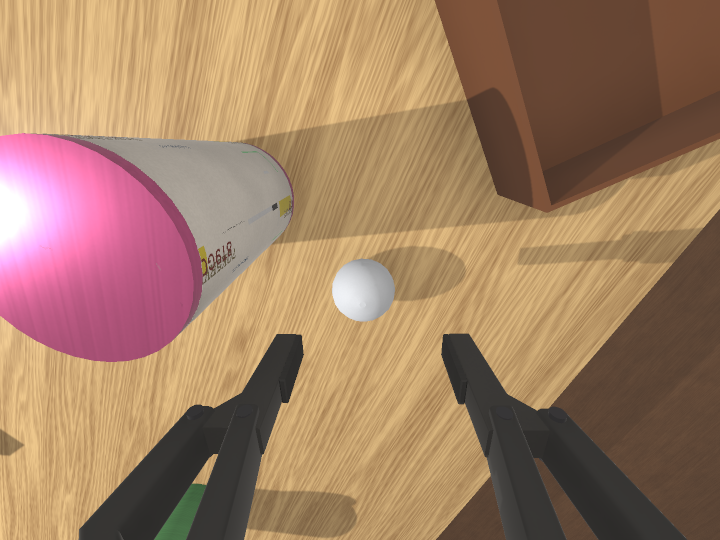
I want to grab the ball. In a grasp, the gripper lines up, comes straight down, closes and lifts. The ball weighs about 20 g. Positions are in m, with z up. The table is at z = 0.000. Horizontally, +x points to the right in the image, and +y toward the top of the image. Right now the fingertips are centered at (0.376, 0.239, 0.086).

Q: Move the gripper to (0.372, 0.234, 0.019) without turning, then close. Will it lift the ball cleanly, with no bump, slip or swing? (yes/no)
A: yes
